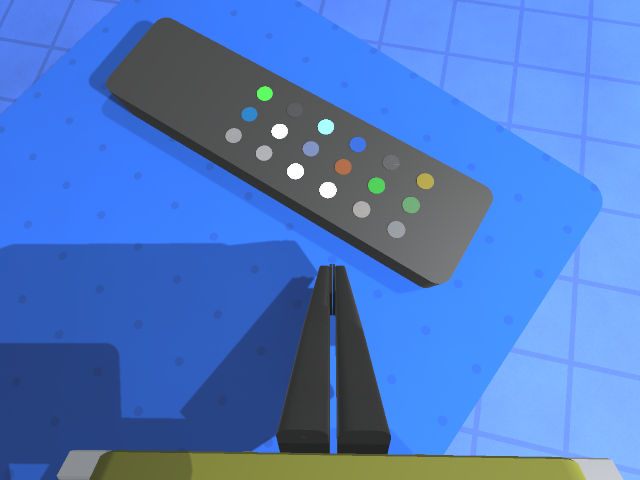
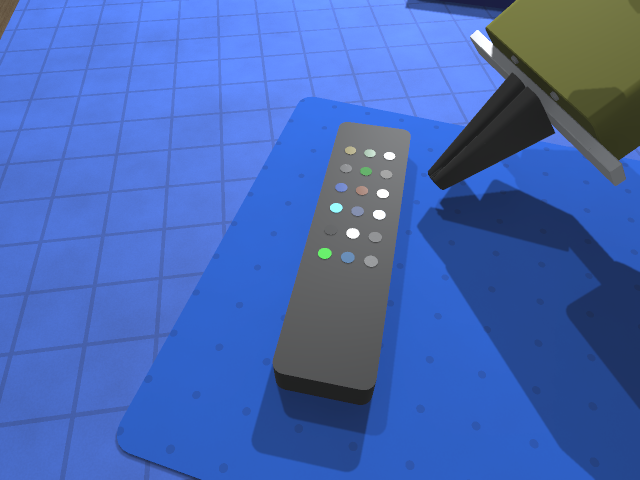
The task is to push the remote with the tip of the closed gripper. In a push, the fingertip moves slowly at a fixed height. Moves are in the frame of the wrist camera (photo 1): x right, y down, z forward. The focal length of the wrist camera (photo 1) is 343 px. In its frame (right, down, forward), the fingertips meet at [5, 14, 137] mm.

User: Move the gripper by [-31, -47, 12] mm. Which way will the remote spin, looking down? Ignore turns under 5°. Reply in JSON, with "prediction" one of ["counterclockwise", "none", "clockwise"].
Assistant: {"prediction": "none"}

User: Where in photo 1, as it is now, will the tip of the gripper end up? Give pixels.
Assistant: [259, 164]
